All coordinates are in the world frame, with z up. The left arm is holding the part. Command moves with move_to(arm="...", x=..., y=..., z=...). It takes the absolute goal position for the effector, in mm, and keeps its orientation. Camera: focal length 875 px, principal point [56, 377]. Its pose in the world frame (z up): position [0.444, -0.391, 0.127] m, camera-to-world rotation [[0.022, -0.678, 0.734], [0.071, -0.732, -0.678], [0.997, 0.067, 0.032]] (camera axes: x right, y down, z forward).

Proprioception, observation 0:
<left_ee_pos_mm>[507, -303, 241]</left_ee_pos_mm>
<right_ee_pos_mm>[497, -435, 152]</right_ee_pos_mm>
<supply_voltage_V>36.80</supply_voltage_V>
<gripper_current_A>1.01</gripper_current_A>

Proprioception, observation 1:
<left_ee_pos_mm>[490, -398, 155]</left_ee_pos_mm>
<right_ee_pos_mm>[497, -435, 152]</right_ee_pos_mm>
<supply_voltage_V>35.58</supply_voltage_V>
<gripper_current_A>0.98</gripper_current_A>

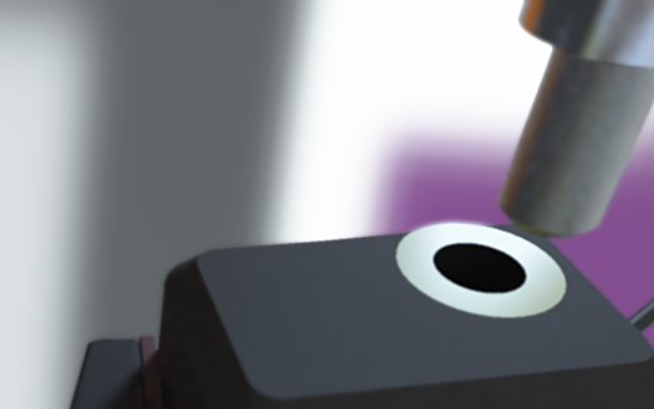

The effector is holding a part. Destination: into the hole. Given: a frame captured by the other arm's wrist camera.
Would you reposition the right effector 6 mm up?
move_to(arm="right", x=497, y=-435, z=158)

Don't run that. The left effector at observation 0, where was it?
[507, -303, 241]

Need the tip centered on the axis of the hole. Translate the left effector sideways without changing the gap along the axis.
move_to(arm="left", x=494, y=-398, z=155)
